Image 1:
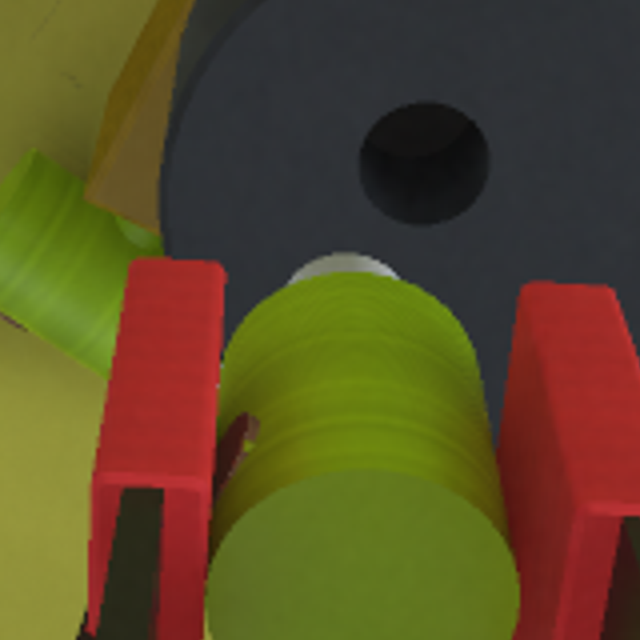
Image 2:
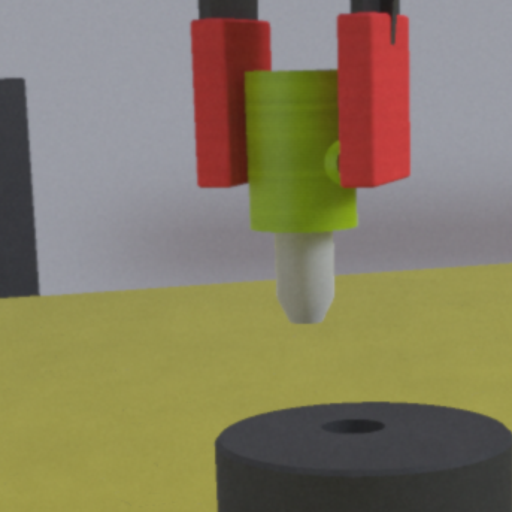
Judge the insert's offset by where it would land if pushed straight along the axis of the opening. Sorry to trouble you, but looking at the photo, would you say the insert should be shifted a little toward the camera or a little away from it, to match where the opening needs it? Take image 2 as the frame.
away

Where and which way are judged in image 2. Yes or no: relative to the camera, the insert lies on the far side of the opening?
No

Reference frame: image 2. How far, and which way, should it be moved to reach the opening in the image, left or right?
8.2 mm right

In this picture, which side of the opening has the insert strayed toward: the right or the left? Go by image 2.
It has strayed toward the left.
